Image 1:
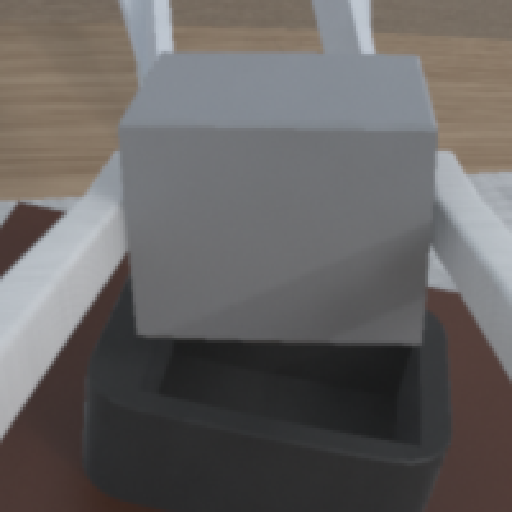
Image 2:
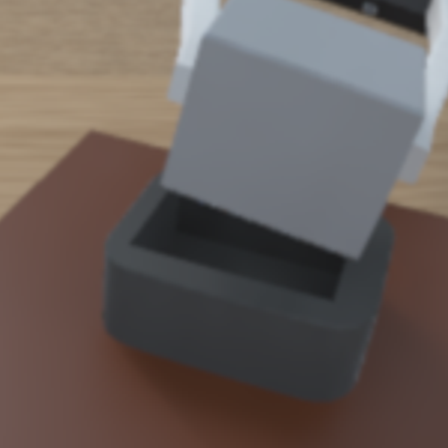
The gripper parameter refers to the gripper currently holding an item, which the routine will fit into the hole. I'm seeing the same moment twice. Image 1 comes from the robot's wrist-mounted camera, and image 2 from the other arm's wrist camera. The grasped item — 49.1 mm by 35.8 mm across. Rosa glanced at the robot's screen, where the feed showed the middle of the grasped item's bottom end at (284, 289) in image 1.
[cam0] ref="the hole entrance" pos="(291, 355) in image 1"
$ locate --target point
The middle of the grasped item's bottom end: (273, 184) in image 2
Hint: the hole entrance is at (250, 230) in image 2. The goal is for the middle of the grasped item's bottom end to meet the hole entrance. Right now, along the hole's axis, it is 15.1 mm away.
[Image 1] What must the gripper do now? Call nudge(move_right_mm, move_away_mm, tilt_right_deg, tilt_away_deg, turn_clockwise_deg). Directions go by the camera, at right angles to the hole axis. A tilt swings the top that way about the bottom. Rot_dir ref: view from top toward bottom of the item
nudge(3.9, 0.2, 10, -1, 3)
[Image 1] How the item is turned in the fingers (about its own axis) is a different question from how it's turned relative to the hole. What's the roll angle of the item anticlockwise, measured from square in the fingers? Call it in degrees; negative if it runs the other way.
-2
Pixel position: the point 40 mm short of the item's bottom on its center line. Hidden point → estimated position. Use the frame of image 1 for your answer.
(282, 88)
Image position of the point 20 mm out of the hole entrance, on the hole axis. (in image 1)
(309, 272)
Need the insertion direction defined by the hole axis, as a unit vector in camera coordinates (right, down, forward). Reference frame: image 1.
[-0.17, 0.88, 0.45]
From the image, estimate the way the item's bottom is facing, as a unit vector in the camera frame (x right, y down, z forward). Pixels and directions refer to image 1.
[0.00, 0.91, 0.42]
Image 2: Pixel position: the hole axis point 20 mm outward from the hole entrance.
(260, 164)
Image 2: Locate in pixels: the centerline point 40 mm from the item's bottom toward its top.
(324, 44)
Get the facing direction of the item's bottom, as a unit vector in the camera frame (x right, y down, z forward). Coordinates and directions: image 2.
[-0.19, 0.84, 0.51]
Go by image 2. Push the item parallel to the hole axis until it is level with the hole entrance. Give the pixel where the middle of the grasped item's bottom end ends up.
(265, 233)
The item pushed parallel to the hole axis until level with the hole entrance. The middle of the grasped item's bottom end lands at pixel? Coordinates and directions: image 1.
(271, 351)
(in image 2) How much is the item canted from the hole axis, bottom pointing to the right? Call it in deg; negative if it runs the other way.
-10
